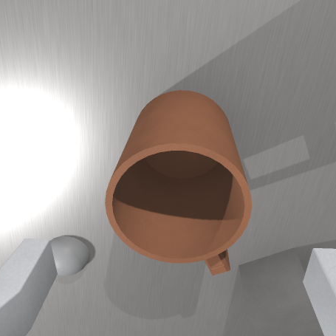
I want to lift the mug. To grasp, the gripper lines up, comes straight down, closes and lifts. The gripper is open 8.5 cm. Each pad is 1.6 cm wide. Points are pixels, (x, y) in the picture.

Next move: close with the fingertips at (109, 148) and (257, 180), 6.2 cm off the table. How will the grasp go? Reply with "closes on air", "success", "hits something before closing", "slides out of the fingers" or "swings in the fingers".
success
